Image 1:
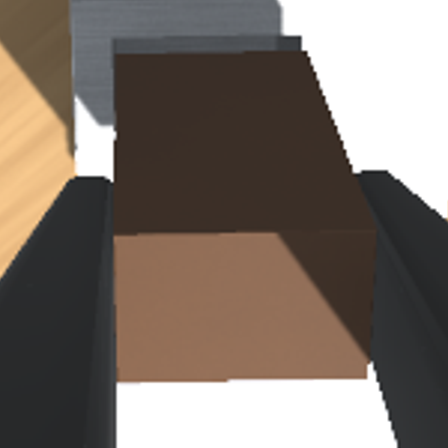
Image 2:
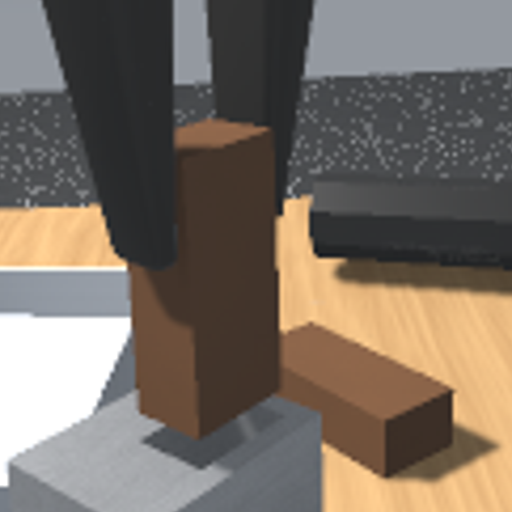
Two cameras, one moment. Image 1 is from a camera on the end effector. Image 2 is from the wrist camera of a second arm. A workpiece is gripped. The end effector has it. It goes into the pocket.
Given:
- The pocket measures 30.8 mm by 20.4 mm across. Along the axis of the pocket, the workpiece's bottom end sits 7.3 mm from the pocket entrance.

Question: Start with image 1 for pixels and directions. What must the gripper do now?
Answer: It's lined up and straight, so slide it straight in.
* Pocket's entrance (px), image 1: (207, 95)
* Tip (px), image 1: (210, 110)
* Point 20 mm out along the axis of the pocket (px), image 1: (215, 140)
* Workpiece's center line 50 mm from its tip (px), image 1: (233, 249)
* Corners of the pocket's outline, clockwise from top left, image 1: (112, 37), (303, 33), (299, 151), (114, 154)
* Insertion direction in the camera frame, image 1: [0.00, -0.40, 0.92]
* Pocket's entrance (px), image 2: (213, 428)
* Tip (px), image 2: (211, 401)
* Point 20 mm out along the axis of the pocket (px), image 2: (209, 353)
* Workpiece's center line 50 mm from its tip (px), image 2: (200, 204)
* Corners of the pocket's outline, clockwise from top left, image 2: (139, 440), (224, 391), (285, 415), (201, 470)
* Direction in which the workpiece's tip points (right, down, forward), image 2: [0.06, 0.96, 0.26]
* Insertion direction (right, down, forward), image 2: [0.06, 0.96, 0.26]
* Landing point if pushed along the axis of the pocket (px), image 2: (213, 428)
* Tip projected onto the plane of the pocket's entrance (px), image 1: (208, 95)
